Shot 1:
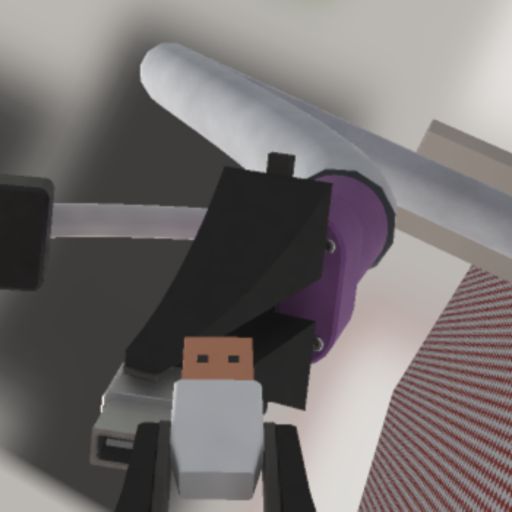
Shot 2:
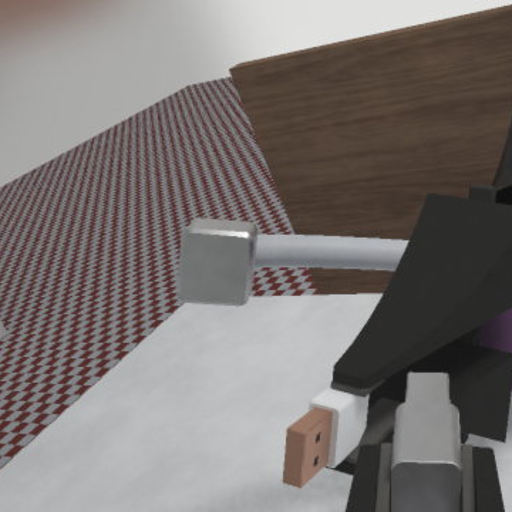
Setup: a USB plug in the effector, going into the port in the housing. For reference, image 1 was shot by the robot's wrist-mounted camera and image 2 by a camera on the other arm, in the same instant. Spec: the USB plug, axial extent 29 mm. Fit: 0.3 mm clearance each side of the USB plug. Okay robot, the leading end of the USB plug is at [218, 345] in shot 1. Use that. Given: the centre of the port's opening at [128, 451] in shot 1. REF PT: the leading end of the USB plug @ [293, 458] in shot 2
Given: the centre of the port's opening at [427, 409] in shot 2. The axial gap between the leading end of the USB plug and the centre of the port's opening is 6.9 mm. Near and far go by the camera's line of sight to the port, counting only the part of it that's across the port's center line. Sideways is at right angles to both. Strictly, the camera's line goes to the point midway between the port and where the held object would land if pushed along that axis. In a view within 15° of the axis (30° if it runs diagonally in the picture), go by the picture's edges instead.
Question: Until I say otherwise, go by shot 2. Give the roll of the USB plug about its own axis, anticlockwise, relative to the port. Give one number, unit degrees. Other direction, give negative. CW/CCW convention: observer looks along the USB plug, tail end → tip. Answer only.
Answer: 3.5

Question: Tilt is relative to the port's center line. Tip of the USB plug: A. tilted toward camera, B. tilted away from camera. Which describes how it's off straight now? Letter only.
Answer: A

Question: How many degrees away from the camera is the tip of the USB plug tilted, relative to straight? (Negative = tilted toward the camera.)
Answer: -4.8°

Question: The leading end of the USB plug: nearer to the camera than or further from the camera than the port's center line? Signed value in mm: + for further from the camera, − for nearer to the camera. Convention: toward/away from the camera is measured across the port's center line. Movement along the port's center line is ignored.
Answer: 20

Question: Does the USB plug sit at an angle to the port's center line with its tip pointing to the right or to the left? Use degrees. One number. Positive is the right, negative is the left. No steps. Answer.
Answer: -20.7

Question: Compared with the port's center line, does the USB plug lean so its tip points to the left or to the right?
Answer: left

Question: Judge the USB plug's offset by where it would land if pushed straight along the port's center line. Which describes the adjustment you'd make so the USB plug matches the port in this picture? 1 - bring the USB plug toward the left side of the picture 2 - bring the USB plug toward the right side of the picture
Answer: 2

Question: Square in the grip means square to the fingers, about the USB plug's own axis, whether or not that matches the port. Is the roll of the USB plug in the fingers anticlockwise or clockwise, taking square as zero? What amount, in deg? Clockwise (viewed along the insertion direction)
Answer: 0.0°
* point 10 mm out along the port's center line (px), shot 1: [116, 480]
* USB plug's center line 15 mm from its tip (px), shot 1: [217, 410]
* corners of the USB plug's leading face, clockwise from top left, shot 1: [184, 335], [252, 336], [251, 355], [185, 354]
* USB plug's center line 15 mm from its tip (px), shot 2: [328, 429]
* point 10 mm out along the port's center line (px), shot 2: [428, 382]
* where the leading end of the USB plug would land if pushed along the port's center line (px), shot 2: [287, 480]
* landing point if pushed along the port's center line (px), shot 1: [222, 331]

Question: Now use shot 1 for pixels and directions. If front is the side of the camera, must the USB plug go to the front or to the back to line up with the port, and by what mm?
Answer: To the back, 30 mm.

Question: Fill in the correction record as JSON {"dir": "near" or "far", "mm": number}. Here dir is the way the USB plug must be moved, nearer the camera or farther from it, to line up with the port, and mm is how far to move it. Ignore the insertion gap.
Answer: {"dir": "far", "mm": 30}
